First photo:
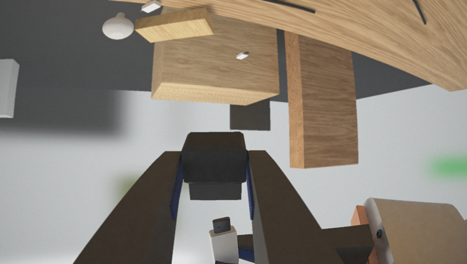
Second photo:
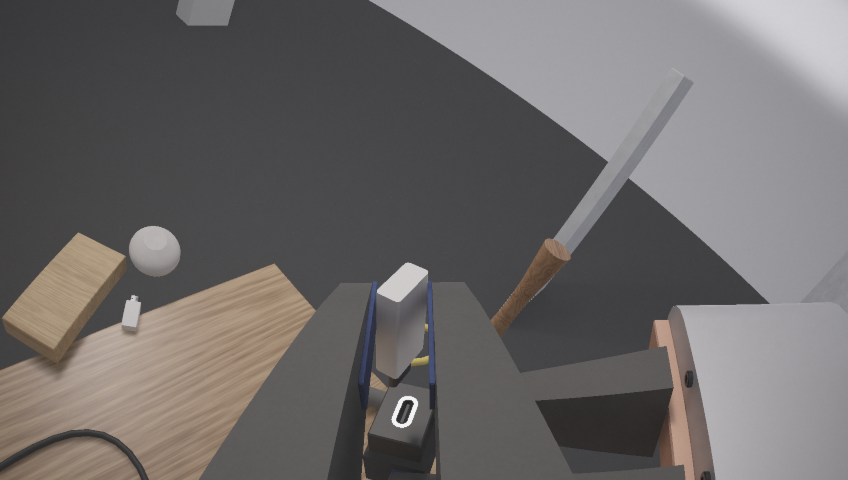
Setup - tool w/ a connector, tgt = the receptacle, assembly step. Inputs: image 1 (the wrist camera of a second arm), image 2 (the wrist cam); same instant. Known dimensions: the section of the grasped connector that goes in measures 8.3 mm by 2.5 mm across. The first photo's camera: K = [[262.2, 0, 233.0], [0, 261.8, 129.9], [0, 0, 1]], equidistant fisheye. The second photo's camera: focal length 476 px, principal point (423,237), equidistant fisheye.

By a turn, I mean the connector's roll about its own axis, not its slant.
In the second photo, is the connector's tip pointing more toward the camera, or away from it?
away
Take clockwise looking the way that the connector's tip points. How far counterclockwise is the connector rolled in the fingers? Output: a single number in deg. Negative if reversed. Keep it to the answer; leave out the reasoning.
-31
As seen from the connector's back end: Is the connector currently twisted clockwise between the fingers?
yes
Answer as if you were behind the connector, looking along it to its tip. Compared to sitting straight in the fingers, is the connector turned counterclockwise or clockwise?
clockwise
